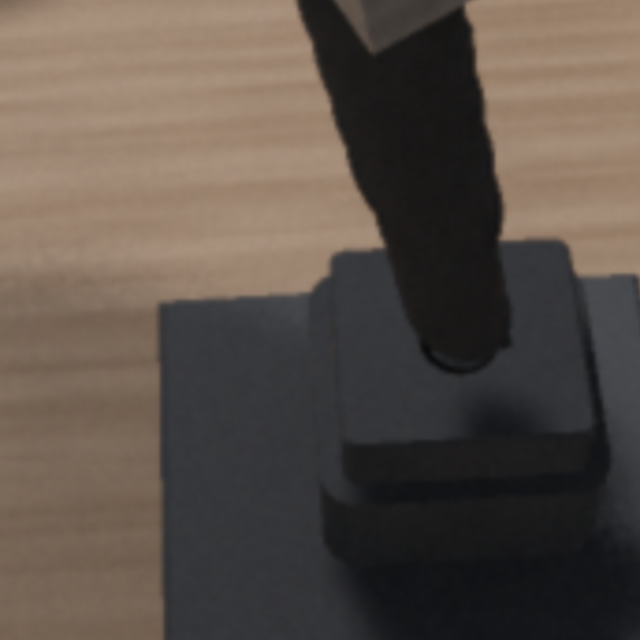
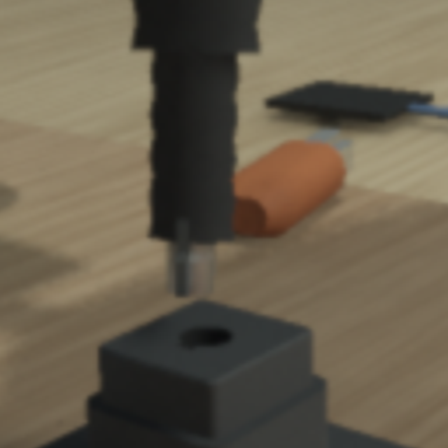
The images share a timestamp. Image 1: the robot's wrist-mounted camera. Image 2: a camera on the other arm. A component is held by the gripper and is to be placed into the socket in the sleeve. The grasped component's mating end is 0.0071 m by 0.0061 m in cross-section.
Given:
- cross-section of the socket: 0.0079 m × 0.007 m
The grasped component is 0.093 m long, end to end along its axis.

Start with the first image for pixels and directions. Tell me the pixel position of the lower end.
(463, 335)
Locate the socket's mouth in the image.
(458, 338)
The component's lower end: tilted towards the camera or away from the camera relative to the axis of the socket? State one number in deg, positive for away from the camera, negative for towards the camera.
5
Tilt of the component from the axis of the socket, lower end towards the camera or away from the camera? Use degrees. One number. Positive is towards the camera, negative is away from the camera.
-5
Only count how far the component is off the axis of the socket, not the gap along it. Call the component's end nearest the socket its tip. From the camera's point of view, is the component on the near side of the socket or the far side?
The near side.
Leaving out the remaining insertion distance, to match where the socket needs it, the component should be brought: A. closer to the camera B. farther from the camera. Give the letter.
B
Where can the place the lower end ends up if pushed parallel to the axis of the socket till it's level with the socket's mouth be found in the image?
(460, 365)
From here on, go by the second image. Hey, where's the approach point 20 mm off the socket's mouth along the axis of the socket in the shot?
(201, 181)
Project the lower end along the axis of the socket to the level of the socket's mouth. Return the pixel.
(191, 332)
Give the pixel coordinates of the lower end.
(189, 291)
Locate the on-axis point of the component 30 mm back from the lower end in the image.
(195, 41)
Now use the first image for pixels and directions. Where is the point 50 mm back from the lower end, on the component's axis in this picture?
(380, 6)
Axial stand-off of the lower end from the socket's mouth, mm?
5.5 mm
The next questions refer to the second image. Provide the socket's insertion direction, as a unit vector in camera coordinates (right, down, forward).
[0.02, 0.88, 0.48]
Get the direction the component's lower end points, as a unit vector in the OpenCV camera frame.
[-0.03, 0.94, 0.34]
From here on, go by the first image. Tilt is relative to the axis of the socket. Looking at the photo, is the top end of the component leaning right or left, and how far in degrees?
Left, 8°
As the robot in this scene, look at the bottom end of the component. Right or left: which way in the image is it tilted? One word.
right
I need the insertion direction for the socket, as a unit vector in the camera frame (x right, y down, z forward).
[0.06, 0.53, 0.84]
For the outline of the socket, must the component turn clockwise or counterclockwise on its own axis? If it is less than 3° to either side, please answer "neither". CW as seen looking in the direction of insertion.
clockwise
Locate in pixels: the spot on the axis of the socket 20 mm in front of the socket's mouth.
(470, 220)
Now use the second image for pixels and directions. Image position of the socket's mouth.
(206, 336)
